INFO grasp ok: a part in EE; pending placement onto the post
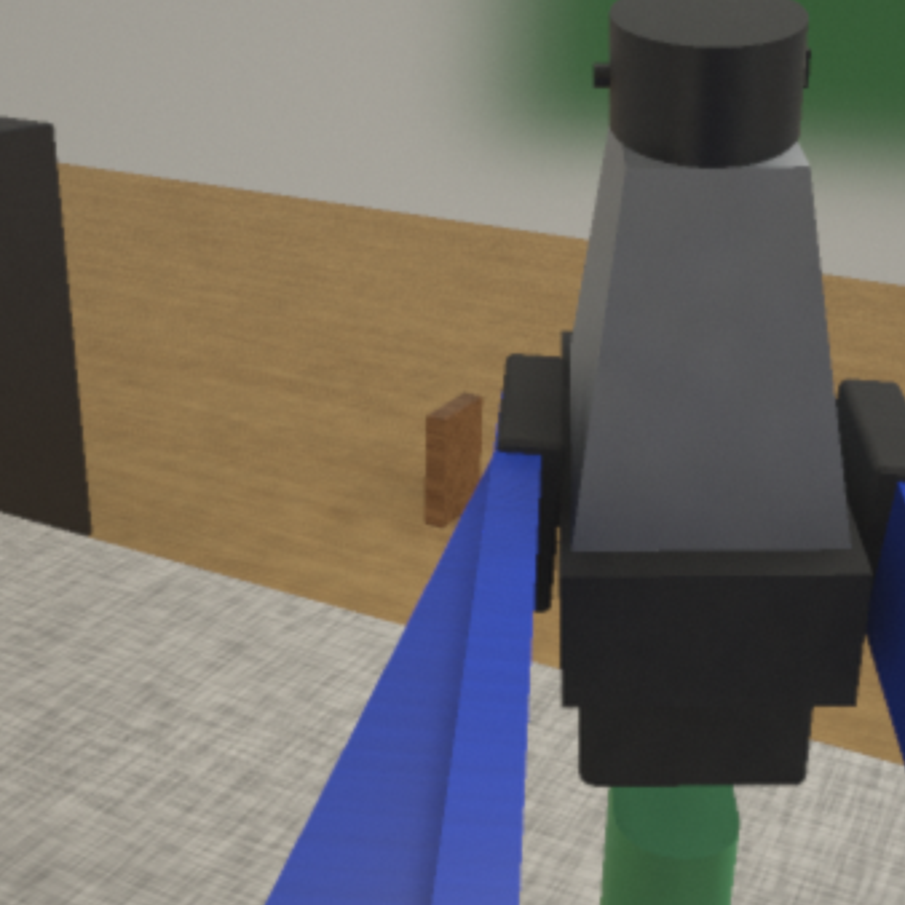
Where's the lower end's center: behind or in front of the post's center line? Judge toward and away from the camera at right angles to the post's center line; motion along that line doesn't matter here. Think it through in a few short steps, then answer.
Lower end at (681,682), post at (673,789)
Gap along the axis ≈ 13.1 mm
Pushed straight on, it lands at (672,773)
Its miss has a component of 15.6 px away from the viewer
Scale that way ≈ 4.89 px/mm
Offset = 15.6 / 4.89 = 3.2 mm
Answer: Behind
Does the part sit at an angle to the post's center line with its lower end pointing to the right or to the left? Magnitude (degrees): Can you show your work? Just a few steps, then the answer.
Lower end at (681,682)
50 mm back along its center line: (696,294)
If it were straight, that would be at (720,274)
The difference has a component of 21.6 px to the left
At about 9.76 px/mm, that's 21.6 / 9.76 = 2.2 mm
Its rear end leans asin(2.2 / 50) = 3° that way, so its lower end points to the right
Answer: Right, 3°
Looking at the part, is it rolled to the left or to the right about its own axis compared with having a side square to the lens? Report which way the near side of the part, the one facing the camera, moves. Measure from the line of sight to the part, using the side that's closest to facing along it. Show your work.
Across its lower end, its midline runs from (577,682) to (785,681)
Square to the camera, that would run from (578,676) to (786,688)
So it's rolled about 6° to the right
Answer: Right
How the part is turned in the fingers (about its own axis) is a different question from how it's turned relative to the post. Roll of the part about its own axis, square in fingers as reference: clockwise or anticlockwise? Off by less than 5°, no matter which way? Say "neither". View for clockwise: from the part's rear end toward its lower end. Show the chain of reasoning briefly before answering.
Across its lower end, its midline runs from (577,682) to (785,681)
Square in the fingers, that would run from (577,682) to (785,682)
So it's rolled about 0°
Answer: neither
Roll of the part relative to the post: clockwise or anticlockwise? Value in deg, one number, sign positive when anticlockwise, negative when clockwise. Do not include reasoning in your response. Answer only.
0
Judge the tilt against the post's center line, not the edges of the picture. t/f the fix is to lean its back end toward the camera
false
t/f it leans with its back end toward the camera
true
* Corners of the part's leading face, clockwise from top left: (577,595), (766,594), (808,788), (578,788)
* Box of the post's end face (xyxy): [611, 729, 739, 858]
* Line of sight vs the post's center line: 54°
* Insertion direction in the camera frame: [-0.04, 0.93, 0.38]
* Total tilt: 8°
